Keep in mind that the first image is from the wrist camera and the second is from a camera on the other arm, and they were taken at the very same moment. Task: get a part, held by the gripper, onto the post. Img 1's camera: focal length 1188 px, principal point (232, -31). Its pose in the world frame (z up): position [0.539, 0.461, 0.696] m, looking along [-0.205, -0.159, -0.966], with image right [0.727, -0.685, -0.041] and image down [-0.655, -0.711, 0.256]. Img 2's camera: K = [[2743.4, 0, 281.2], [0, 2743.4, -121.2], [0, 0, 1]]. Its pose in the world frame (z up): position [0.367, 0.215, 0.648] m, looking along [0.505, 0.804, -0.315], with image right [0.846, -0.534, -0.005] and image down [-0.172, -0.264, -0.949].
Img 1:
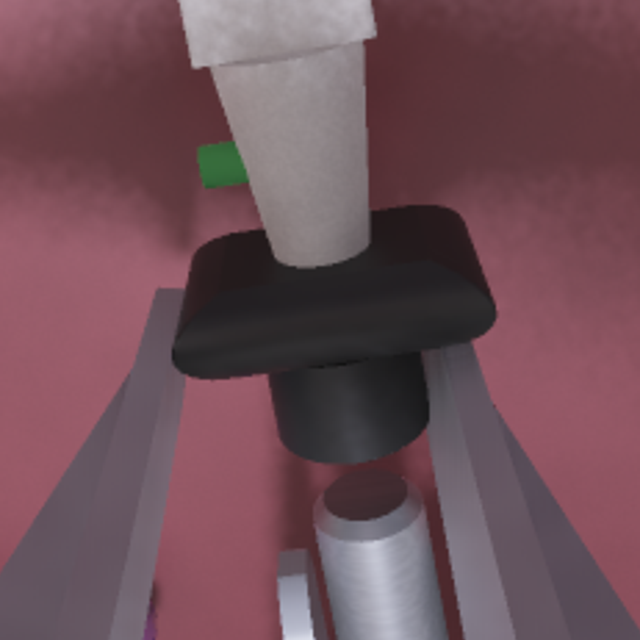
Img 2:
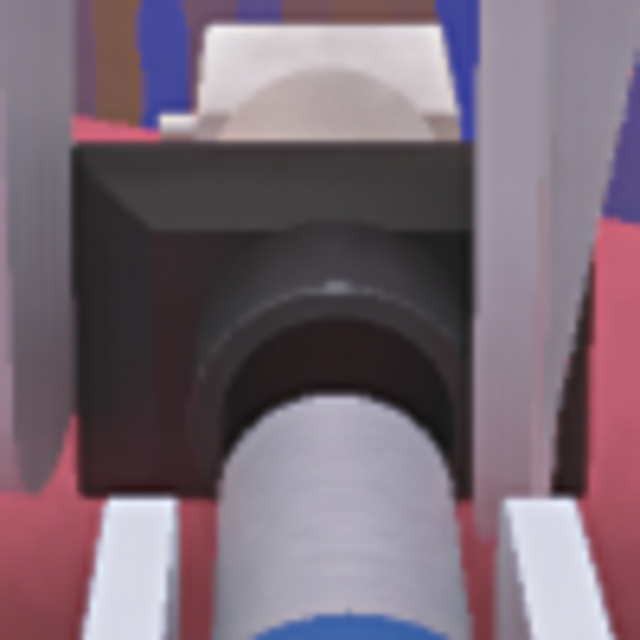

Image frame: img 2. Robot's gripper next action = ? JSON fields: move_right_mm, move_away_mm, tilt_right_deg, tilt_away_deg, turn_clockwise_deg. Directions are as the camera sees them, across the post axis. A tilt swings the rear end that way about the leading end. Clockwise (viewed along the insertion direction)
{"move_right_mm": -0.4, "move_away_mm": -0.2, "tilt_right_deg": 0, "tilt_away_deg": 0, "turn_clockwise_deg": 0}
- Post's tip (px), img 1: (365, 494)
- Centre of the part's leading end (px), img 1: (354, 420)
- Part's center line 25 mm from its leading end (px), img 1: (325, 265)
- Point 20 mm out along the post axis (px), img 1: (342, 372)
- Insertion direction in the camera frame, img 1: [0.19, 0.97, 0.15]
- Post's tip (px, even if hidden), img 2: (335, 493)
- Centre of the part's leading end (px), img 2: (337, 427)
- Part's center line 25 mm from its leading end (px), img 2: (332, 306)
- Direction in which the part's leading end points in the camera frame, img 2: [0.00, 0.22, -0.97]
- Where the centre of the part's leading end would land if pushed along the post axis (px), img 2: (340, 495)
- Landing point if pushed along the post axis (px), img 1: (367, 492)
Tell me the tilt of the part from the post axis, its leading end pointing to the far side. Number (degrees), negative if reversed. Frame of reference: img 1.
0
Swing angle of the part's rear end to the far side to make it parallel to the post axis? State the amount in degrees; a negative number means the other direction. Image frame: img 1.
0
